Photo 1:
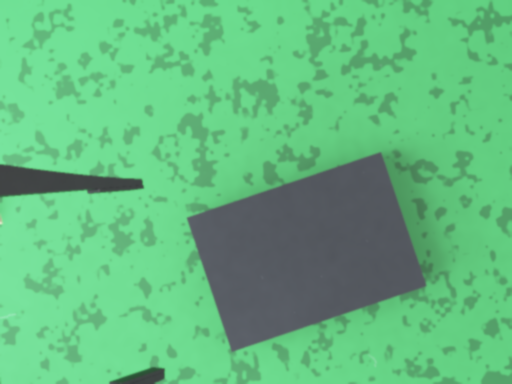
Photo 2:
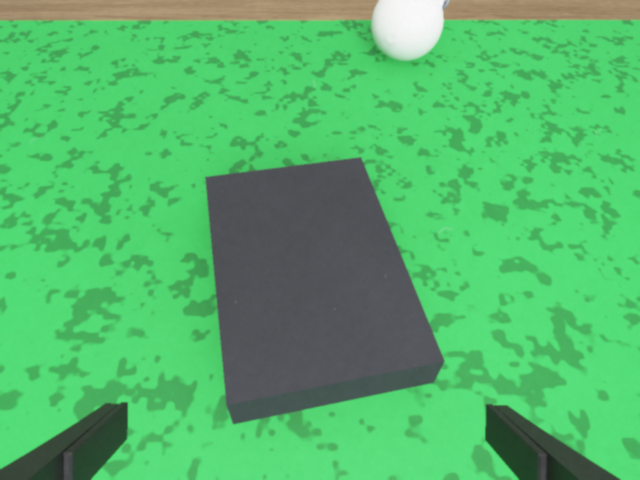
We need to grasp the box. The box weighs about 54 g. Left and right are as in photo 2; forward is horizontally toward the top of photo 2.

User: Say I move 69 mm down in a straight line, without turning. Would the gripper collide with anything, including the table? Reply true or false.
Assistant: true
